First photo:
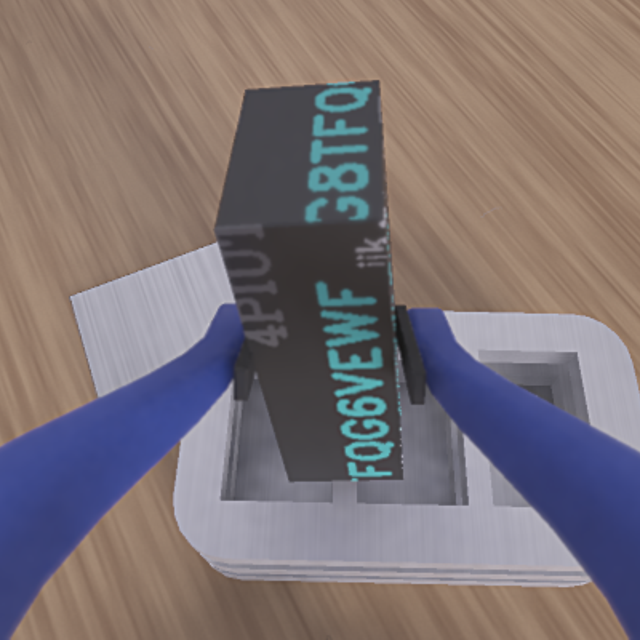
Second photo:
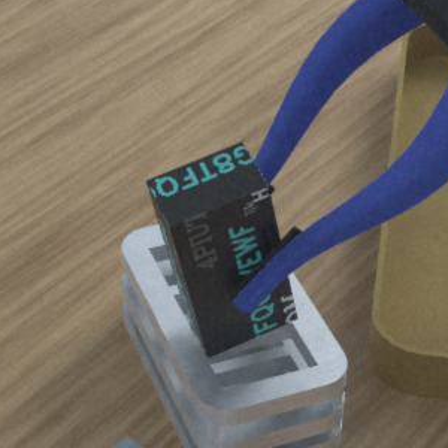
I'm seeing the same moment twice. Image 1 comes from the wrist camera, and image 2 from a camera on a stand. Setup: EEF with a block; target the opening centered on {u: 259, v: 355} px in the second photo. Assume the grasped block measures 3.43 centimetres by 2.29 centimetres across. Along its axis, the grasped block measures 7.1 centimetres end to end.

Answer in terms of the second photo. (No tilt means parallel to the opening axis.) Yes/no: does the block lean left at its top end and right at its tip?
yes
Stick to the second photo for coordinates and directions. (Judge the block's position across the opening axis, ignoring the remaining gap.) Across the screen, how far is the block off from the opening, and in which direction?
7 mm to the left
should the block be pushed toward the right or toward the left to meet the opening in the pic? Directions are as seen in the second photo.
toward the right
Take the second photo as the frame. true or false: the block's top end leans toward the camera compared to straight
true
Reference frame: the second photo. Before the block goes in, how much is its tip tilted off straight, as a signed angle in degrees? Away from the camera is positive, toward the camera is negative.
+12°
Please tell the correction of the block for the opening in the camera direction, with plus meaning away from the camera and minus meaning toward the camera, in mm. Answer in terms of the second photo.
-13 mm
